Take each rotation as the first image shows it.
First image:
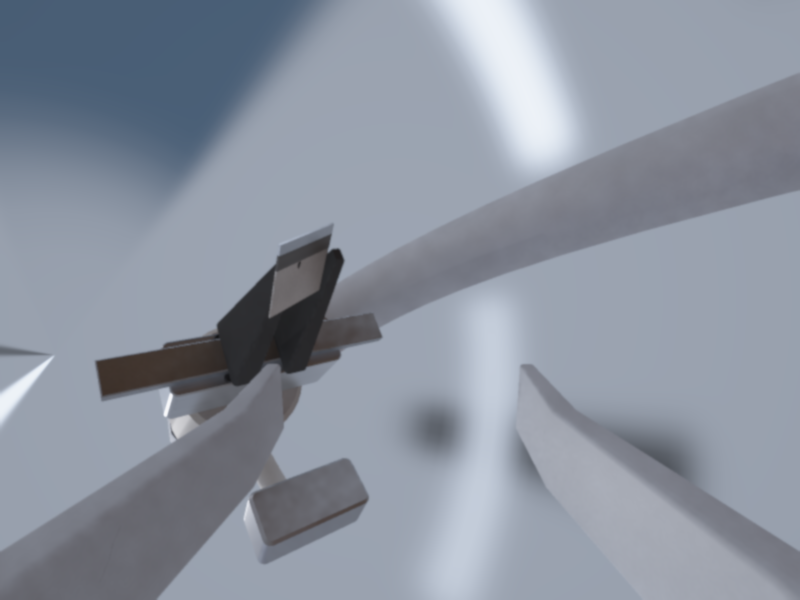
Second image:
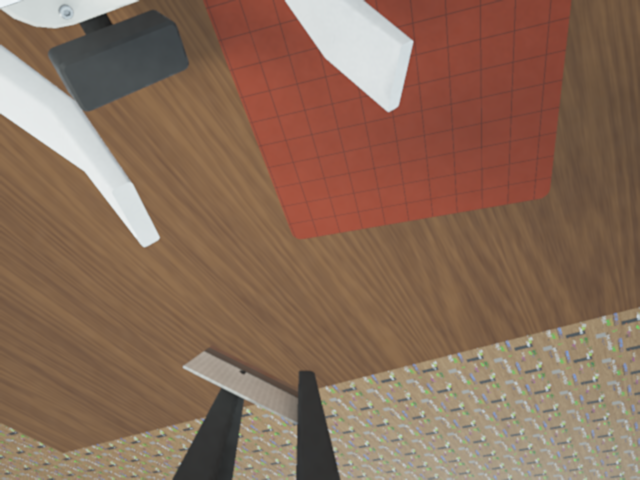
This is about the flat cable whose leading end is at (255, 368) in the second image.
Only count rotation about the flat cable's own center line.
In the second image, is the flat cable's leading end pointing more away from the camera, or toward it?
away

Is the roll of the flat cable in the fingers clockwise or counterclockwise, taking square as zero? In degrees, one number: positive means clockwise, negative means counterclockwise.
-25.9

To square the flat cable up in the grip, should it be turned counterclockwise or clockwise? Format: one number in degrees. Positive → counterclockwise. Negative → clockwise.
-25.9
